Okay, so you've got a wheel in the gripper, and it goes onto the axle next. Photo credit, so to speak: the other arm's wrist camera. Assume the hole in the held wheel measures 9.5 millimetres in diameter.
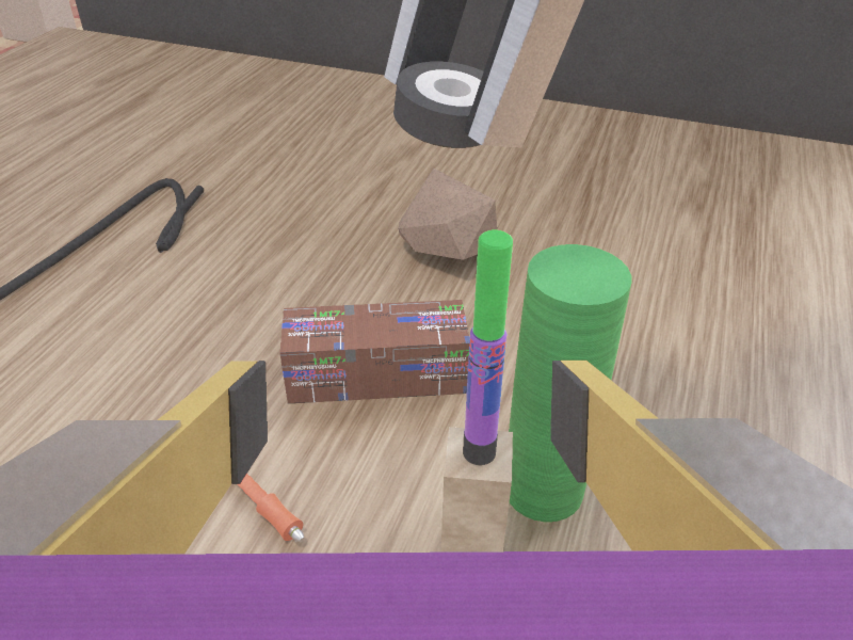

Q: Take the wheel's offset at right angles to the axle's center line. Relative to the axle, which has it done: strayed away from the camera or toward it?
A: away

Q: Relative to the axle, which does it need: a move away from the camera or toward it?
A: toward

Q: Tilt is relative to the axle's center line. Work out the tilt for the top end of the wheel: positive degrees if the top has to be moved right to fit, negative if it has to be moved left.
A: -7°

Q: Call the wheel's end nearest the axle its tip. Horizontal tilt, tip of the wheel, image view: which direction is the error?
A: Left

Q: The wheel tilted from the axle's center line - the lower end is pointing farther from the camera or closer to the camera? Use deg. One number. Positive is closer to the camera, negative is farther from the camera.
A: -4

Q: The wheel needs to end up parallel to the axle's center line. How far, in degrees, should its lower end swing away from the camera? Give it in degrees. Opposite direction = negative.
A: -4

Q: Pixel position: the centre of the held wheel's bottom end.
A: [446, 120]

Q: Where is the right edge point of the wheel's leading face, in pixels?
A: [499, 129]

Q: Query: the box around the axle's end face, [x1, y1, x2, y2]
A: [481, 229, 510, 246]

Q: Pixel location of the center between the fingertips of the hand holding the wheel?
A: [450, 110]

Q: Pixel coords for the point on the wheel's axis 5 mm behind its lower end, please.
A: [449, 102]

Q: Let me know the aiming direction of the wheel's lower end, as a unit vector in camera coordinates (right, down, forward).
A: [-0.13, 0.71, 0.69]

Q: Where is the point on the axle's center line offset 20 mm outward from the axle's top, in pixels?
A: [501, 167]

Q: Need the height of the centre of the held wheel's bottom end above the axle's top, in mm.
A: 22.4 mm

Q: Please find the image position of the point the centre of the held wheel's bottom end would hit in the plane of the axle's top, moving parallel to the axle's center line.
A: [444, 197]
